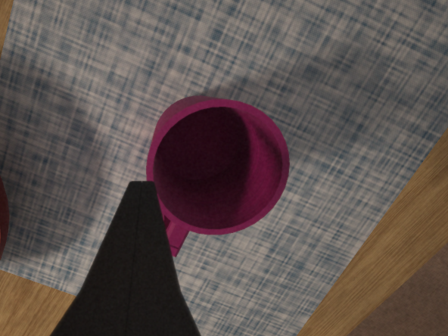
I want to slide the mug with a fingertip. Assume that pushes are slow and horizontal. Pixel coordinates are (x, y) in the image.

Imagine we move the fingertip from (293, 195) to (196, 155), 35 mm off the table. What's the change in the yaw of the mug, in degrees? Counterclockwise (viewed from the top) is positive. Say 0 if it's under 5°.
0
